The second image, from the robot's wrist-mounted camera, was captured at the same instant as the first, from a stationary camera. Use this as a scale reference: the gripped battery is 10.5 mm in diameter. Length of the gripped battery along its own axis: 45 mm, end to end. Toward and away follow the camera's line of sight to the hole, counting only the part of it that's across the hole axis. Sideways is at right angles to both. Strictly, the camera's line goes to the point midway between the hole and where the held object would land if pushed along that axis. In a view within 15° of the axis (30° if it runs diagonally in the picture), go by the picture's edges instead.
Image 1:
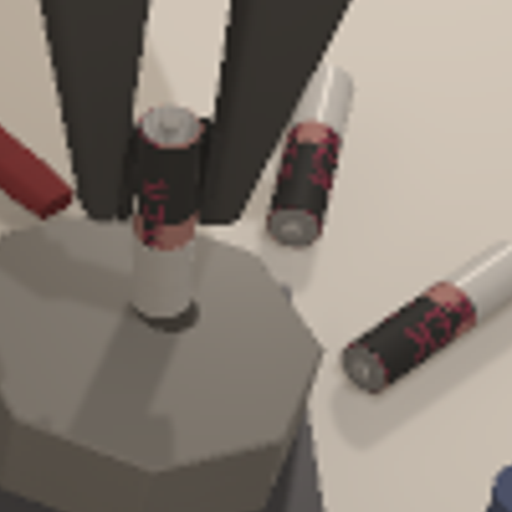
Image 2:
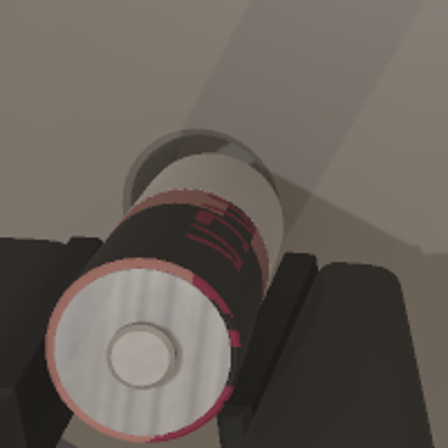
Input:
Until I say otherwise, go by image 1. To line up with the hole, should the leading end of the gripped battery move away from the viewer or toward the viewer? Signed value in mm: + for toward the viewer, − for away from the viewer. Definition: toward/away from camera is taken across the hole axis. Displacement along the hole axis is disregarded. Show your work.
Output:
Image 1: tip at [160, 298], hole at [166, 308]
Image 2: tip at [212, 222], hole at [201, 207]
Let g be the gap along the axis, d the offset away from image 1's camera, and s the offset to the right in image 1
s ≈ -1.5 mm
In image 1 it looks 1.5 mm out along the axis: 0.71 g + 0.7 d = 1.5
In image 2 it looks 0.0 mm out along the axis: 0.29 g + 0.81 d + 0.5 s = 0.0
Solving: g = 1.9 mm, d = 0.3 mm
Final answer: 0.3
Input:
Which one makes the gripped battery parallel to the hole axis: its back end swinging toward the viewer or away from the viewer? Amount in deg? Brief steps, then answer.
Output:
Tip at [160, 298]
30 mm back along its center line: [167, 181]
If it were straight, that would be at [192, 179]
The difference has a component of 7.5 px toward the viewer
At about 3.87 px/mm, that's 7.5 / 3.87 = 1.9 mm
Its back end leans asin(1.9 / 30) = 4° that way, so its tip points away from the viewer
Final answer: 4° away
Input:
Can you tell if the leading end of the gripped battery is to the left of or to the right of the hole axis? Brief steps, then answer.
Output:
Tip at [160, 298], hole at [166, 308]
Gap along the axis ≈ 2.0 mm
Pushed straight in, it lands at [158, 305]
Its miss has a component of 8.5 px to the left
Scale that way ≈ 5.75 px/mm
Offset = 8.5 / 5.75 = 1.5 mm
Final answer: left
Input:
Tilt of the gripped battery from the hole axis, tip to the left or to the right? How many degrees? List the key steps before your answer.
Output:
Tip at [160, 298]
30 mm back along its center line: [167, 181]
If it were straight, that would be at [192, 179]
The difference has a component of 23.7 px to the left
At about 5.94 px/mm, that's 23.7 / 5.94 = 4.0 mm
Its back end leans asin(4.0 / 30) = 8° that way, so its tip points to the right
Final answer: 8° right
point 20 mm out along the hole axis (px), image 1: [187, 230]
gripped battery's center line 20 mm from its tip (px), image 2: [186, 272]
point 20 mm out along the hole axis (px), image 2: [128, 255]
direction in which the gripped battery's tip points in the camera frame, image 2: [-0.15, -0.27, 0.95]
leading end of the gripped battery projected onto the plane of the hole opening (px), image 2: [218, 218]
